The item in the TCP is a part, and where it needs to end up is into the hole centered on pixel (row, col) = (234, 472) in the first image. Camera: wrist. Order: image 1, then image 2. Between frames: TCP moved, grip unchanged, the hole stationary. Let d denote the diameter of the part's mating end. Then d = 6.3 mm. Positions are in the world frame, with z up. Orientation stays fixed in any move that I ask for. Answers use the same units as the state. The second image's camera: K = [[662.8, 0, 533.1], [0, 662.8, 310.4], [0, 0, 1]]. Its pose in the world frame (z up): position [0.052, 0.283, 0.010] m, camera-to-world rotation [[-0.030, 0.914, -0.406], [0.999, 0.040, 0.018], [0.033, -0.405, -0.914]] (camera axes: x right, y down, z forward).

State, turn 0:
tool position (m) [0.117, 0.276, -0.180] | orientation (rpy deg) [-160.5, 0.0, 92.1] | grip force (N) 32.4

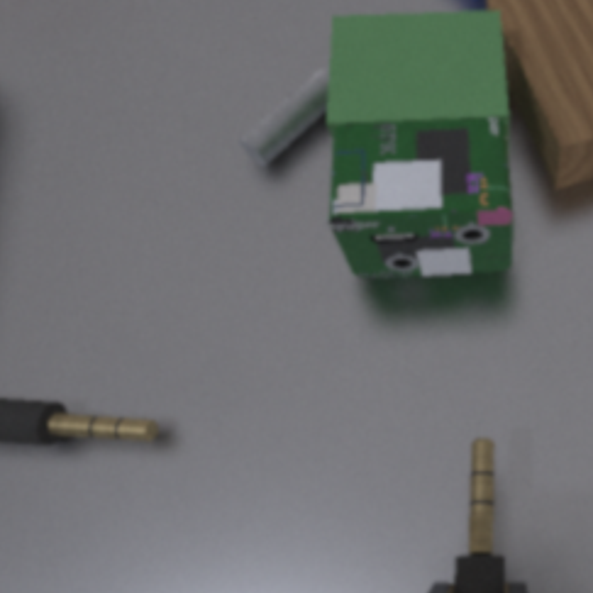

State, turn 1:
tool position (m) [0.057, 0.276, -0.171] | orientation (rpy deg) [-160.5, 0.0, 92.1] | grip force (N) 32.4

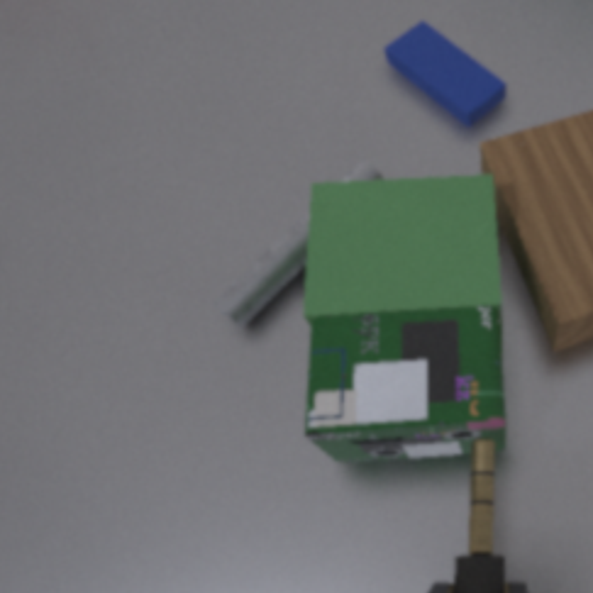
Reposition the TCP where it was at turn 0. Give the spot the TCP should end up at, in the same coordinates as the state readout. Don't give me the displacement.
[0.117, 0.276, -0.180]
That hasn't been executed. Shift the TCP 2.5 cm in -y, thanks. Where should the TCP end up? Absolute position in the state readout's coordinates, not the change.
[0.057, 0.251, -0.171]
